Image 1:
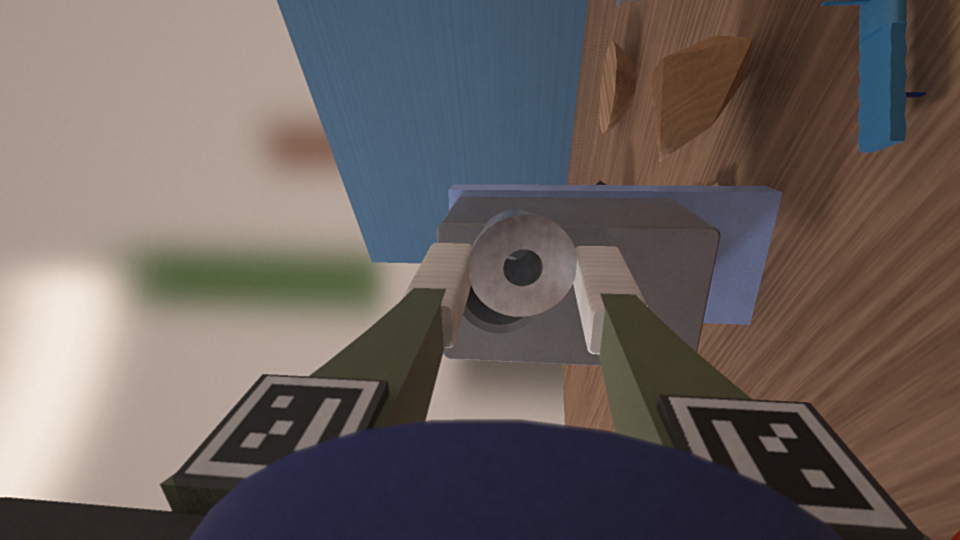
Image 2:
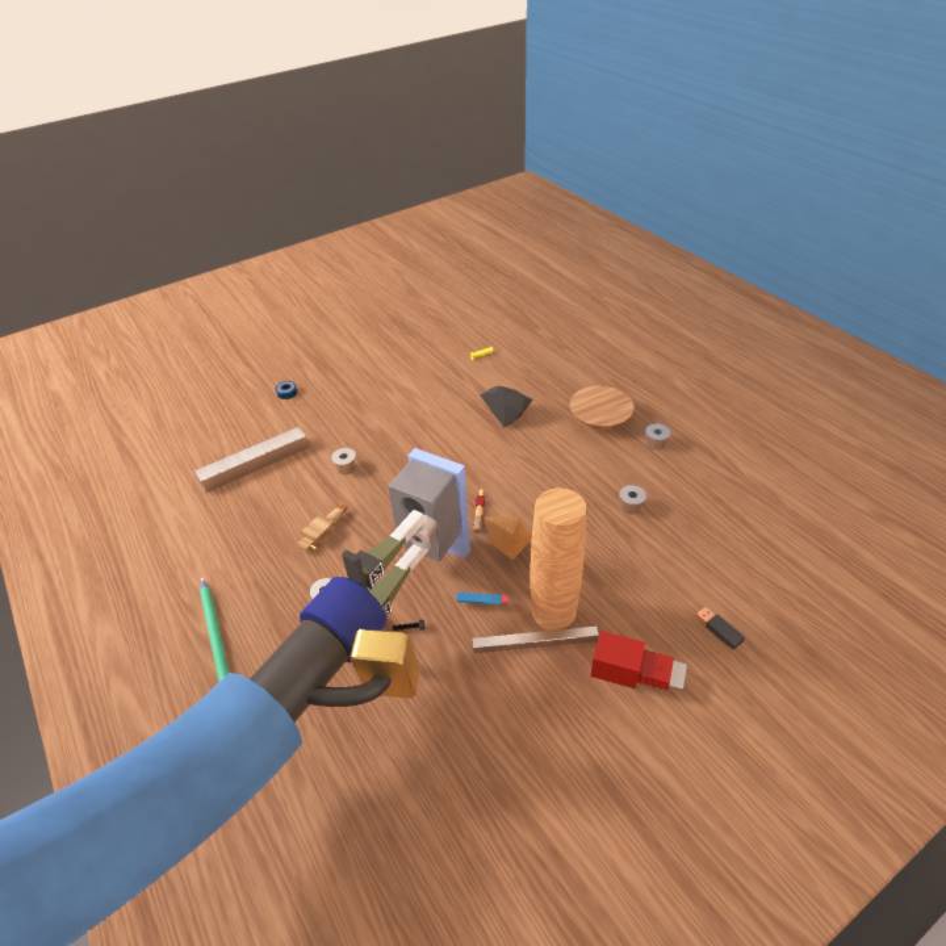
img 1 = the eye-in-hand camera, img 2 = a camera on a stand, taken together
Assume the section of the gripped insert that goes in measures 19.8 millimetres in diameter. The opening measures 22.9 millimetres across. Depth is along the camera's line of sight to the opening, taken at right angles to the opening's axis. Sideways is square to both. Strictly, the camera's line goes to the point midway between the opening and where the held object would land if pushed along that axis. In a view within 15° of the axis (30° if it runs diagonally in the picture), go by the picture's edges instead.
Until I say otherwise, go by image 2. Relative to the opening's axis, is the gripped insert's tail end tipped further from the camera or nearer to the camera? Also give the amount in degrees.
7° further
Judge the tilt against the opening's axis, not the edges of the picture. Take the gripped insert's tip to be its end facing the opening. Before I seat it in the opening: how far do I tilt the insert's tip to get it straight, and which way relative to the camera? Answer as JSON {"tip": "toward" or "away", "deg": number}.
{"tip": "away", "deg": 7}
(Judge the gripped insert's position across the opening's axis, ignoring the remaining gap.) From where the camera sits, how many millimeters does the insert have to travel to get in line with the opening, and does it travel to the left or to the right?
18.1 mm, to the left
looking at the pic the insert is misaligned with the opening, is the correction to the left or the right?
to the left
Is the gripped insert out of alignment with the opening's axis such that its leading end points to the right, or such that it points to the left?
Left
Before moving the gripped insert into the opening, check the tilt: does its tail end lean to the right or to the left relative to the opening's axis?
Right
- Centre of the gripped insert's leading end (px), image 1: [514, 243]
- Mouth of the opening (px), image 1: [498, 295]
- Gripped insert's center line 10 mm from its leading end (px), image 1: [518, 255]
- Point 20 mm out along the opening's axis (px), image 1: [493, 326]
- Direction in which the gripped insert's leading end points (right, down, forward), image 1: [-0.04, -0.37, 0.93]
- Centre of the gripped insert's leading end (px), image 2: [428, 522]
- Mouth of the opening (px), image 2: [413, 508]
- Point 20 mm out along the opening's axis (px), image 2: [400, 524]
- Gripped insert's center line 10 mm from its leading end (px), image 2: [423, 530]
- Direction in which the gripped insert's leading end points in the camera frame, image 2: [0.48, -0.72, 0.50]
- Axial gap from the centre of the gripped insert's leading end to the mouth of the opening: 3.5 mm
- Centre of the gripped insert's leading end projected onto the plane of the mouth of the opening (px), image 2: [431, 519]
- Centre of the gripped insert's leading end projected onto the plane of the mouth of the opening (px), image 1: [514, 239]
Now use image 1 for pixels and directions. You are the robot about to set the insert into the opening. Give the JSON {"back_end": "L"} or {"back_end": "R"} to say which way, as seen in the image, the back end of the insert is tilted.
{"back_end": "R"}
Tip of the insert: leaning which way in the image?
Left
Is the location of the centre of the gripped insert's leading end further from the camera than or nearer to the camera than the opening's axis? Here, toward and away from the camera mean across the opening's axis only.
Nearer
